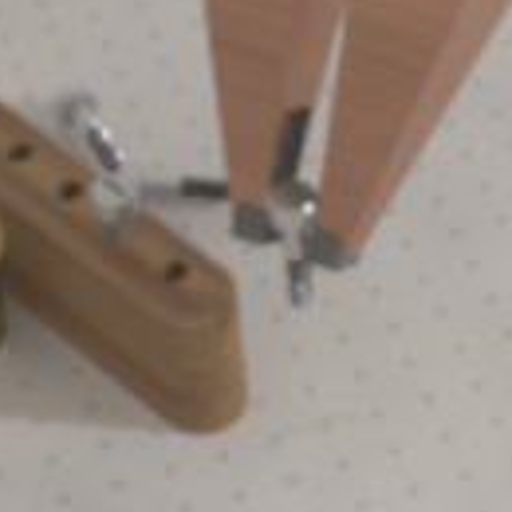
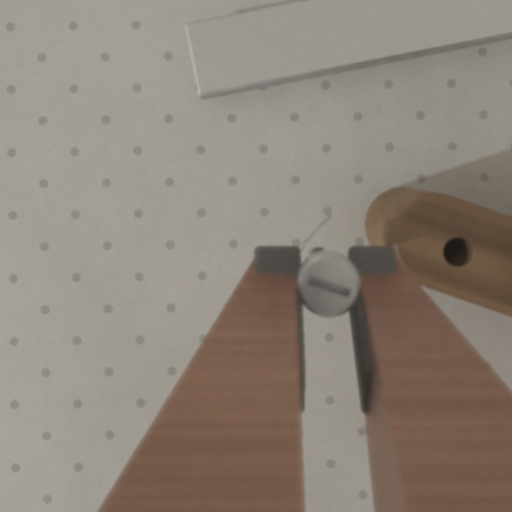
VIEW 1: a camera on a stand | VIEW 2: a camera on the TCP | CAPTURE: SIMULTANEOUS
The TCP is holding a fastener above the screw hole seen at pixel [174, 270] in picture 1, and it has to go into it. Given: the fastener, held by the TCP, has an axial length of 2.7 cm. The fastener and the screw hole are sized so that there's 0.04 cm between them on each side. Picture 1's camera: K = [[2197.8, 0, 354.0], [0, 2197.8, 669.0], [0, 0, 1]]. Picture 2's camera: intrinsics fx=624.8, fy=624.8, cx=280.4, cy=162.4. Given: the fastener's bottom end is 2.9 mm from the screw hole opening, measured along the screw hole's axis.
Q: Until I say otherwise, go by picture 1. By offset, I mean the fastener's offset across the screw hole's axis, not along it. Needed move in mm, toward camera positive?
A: -14.3 mm
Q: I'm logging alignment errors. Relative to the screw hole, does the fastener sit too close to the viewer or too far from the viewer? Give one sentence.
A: It sits too close to the viewer.
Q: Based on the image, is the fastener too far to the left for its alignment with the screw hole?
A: No
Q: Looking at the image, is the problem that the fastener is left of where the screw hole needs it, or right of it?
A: It's right of it.
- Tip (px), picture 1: [299, 299]
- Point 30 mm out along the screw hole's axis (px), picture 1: [158, 154]
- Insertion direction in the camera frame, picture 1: [0.03, 0.58, 0.82]
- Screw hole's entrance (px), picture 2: [457, 252]
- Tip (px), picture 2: [318, 259]
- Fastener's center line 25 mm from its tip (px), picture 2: [328, 284]
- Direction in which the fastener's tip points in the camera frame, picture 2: [0.00, 0.00, 1.00]
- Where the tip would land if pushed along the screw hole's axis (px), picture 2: [317, 257]
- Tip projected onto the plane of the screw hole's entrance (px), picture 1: [300, 310]
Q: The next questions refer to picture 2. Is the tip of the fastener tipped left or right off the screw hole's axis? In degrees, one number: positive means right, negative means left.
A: 0.0
